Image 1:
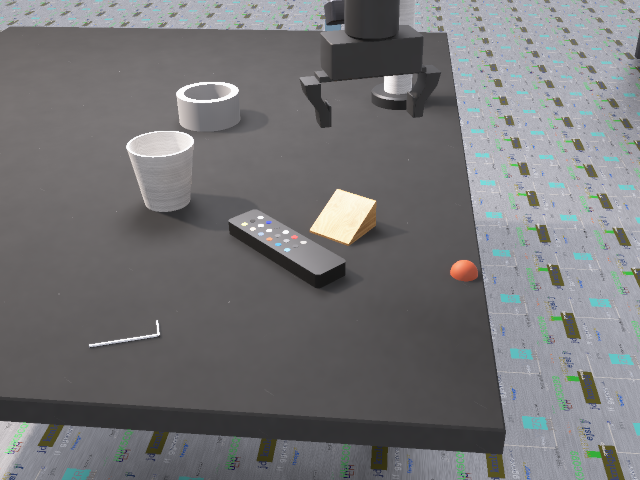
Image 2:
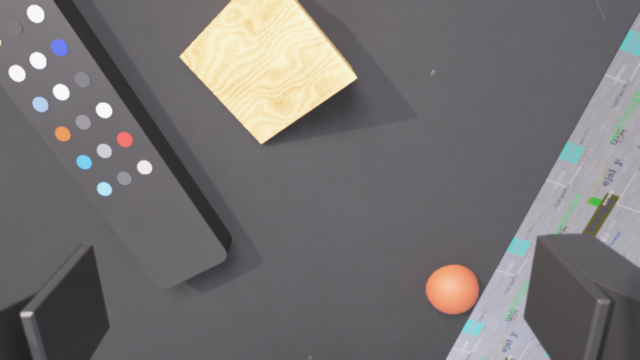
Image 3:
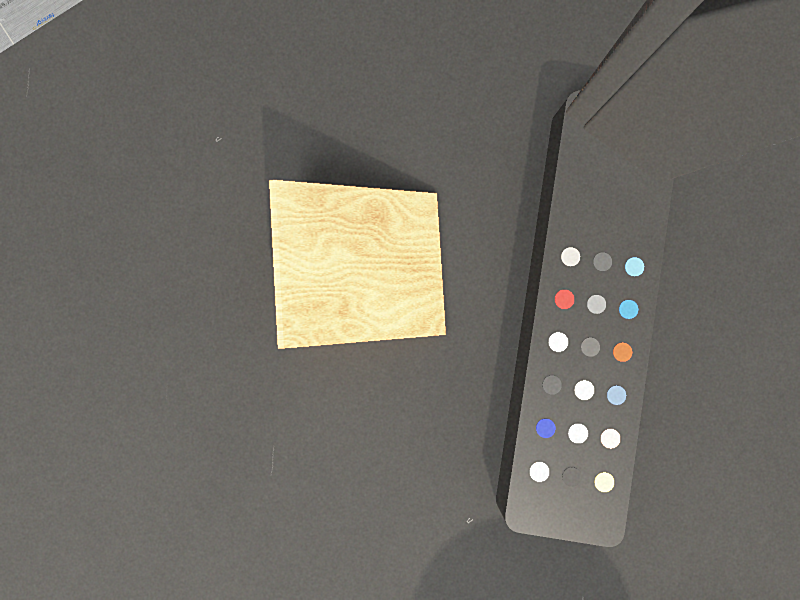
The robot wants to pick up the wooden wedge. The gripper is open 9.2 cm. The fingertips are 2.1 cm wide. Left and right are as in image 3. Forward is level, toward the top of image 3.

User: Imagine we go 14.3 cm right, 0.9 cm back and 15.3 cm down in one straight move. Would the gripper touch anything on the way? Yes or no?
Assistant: Yes
